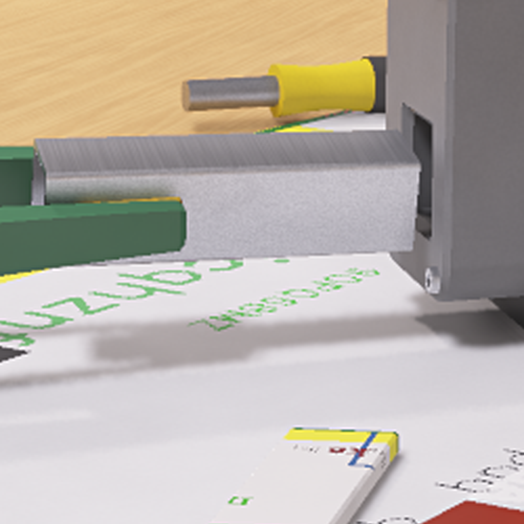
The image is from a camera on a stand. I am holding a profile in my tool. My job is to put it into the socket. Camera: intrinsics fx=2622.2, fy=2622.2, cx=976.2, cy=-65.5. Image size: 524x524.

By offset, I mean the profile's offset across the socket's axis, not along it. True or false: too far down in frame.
True
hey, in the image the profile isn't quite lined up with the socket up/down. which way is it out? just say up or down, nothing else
down
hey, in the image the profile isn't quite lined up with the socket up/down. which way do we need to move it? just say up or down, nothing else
up
